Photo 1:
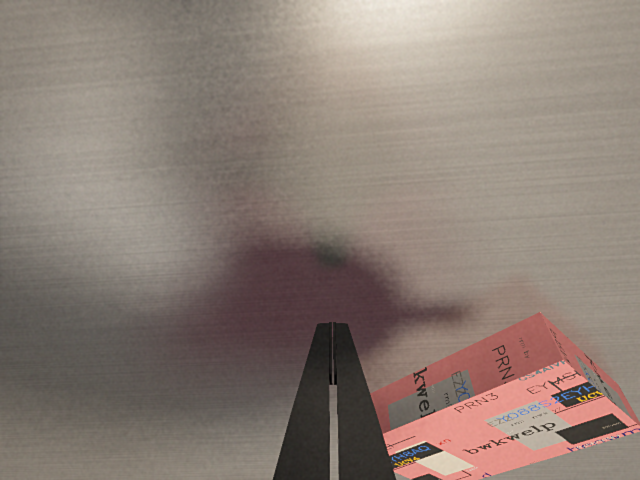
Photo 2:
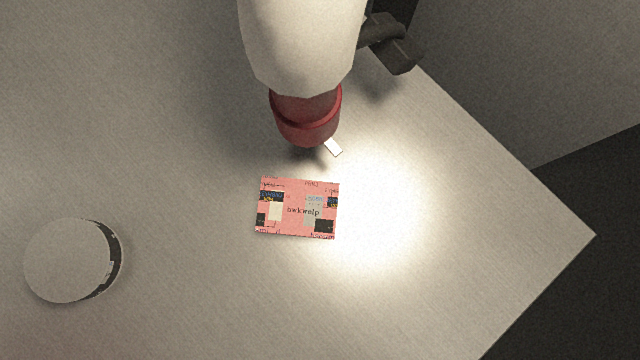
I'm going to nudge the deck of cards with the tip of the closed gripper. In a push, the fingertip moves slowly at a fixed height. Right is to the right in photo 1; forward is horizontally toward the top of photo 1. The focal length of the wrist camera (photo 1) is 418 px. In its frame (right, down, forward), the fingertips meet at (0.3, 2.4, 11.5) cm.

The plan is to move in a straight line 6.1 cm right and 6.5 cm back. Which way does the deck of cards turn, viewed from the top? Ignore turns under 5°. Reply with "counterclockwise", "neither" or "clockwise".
neither

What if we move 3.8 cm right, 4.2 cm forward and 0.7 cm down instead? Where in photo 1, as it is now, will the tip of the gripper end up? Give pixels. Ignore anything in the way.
(506, 188)
